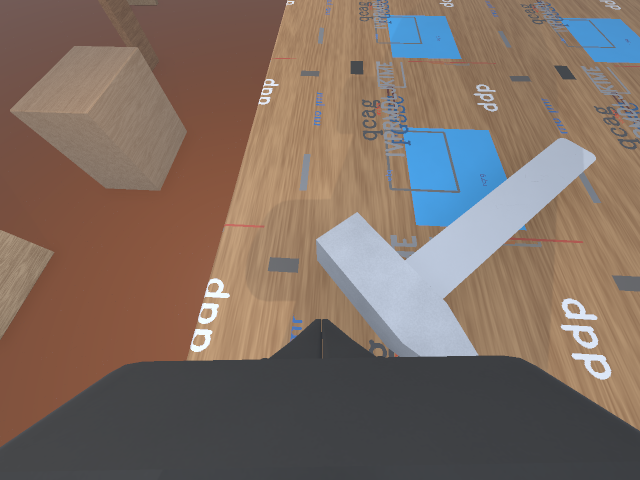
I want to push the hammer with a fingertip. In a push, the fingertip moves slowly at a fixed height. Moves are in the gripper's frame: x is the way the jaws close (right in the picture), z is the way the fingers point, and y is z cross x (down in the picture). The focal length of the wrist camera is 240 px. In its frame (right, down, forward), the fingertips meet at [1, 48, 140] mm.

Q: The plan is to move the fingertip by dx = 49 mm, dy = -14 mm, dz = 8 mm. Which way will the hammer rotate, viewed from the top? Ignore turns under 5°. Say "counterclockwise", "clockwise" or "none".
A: none

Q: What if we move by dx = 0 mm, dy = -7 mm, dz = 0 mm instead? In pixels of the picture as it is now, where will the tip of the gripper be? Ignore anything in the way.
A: [321, 310]

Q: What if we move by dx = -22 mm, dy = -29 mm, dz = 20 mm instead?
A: [287, 267]

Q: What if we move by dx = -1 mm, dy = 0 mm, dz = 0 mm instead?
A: [319, 322]

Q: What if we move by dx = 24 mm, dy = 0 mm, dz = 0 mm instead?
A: [362, 321]

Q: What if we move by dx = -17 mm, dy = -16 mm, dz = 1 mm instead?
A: [292, 294]
